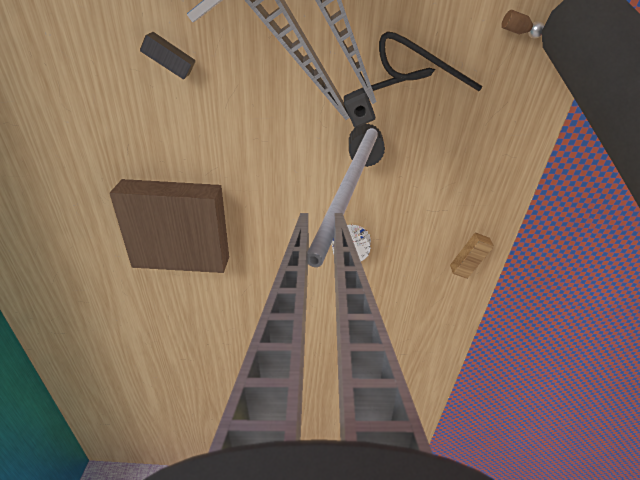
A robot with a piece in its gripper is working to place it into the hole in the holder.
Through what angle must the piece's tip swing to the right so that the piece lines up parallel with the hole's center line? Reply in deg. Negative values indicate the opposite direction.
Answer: -15
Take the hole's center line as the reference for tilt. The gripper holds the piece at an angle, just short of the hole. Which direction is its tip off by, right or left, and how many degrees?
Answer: Right, 15 degrees
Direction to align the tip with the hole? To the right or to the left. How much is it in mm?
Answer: 4 mm left
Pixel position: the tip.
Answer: [371, 134]
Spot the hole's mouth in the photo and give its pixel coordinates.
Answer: [360, 111]
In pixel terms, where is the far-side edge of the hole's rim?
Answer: [361, 116]
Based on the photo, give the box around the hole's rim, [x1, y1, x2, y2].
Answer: [354, 105, 366, 117]
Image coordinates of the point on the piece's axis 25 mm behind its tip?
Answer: [364, 150]
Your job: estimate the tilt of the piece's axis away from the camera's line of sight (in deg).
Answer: 24
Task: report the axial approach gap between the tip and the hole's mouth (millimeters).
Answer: 41
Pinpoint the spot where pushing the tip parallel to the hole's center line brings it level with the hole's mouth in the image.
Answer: [366, 112]
